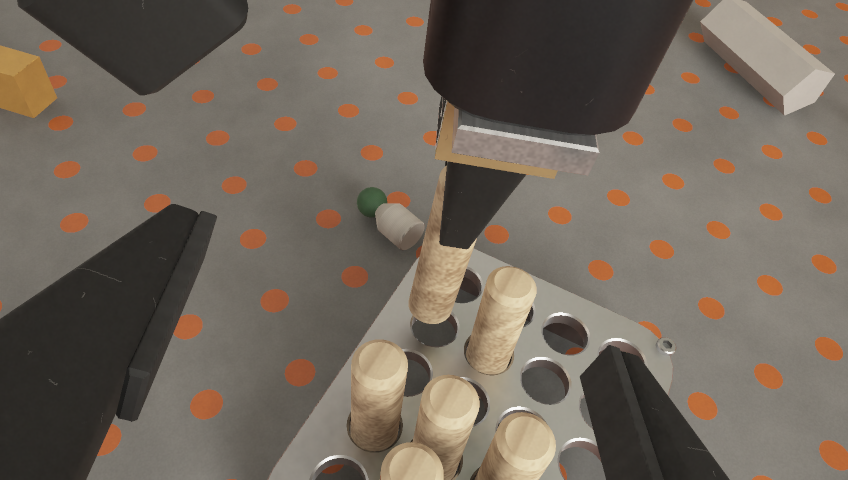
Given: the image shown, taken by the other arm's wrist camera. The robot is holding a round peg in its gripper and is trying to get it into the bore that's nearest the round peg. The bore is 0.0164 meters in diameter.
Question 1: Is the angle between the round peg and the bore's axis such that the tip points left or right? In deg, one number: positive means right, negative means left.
-4
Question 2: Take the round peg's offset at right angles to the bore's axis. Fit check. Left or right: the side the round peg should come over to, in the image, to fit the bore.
Right
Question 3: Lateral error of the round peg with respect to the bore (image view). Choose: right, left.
Left
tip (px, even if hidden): [429, 308]
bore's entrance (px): [434, 325]
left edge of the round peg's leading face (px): [413, 304]
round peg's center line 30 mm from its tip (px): [445, 254]
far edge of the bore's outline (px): [438, 306]
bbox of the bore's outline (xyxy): [412, 306, 457, 345]
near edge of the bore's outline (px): [431, 345]
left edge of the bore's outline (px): [412, 320]
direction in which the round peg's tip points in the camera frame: [-0.15, 0.64, 0.75]
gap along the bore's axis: 9.7 mm
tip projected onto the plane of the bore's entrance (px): [426, 323]
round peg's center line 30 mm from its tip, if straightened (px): [438, 254]
